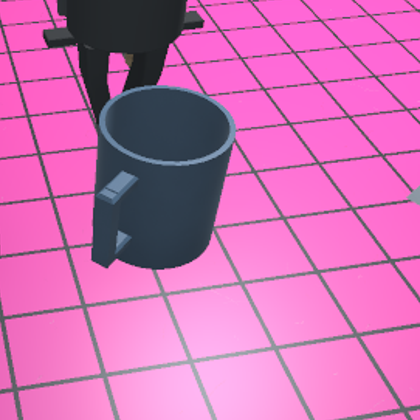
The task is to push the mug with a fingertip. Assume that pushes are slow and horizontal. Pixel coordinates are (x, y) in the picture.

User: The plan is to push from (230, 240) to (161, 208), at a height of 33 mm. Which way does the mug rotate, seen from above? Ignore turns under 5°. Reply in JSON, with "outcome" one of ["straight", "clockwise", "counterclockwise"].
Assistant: {"outcome": "clockwise"}
